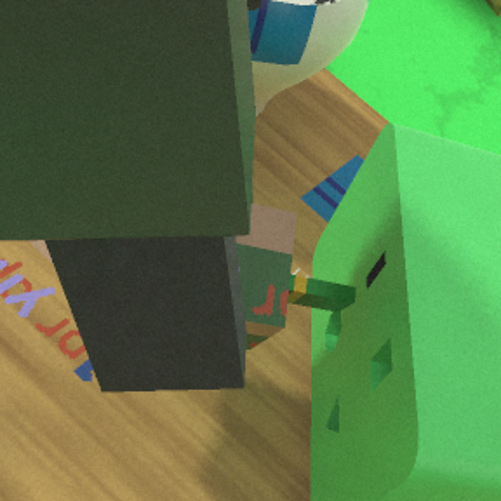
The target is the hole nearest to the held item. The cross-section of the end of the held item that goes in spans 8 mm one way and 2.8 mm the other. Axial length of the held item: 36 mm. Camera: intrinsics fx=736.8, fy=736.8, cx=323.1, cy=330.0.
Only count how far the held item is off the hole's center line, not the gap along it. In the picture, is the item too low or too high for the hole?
It's too low in the picture.
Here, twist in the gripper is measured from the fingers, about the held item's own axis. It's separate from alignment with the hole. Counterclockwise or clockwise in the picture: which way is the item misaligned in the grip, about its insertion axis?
clockwise
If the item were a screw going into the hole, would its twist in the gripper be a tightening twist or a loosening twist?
It would be a tightening twist of 28 degrees.
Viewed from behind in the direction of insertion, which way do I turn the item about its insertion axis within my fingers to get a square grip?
Anticlockwise
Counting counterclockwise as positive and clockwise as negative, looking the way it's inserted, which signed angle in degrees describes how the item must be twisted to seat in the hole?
20°
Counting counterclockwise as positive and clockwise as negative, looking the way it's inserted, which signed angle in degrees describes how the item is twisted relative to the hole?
-20°
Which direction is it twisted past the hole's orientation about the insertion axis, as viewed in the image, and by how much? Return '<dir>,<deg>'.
clockwise,20
